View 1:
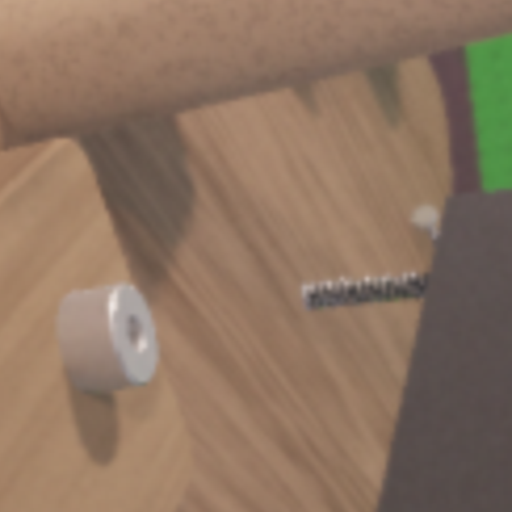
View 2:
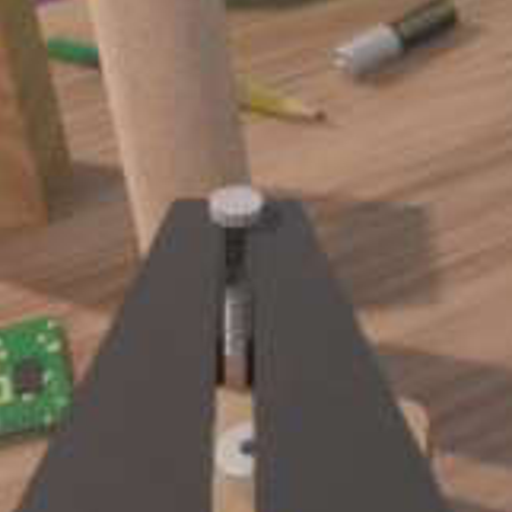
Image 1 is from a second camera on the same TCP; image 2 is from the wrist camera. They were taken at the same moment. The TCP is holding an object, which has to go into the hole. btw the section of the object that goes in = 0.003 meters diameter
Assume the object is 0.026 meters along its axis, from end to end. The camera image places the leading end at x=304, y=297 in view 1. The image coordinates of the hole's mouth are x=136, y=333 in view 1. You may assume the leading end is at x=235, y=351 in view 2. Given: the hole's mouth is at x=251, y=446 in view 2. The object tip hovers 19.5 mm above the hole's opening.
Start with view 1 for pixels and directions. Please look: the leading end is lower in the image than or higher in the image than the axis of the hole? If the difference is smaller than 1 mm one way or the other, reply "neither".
neither
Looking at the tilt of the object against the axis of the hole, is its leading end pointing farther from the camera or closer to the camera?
closer
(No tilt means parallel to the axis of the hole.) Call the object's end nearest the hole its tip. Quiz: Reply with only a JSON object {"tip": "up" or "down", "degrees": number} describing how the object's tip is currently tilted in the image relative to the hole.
{"tip": "up", "degrees": 6}
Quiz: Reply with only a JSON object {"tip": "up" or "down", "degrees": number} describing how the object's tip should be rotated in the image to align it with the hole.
{"tip": "down", "degrees": 6}
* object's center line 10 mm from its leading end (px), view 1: x=398, y=288
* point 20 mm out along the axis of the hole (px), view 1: x=308, y=300
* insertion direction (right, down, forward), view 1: [-0.96, 0.24, 0.16]
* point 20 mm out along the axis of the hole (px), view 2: x=234, y=352
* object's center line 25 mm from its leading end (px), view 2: x=236, y=208
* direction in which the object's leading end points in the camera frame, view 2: [0.01, 0.92, 0.39]
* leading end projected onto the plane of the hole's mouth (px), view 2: x=251, y=442
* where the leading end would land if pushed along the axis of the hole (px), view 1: x=137, y=329
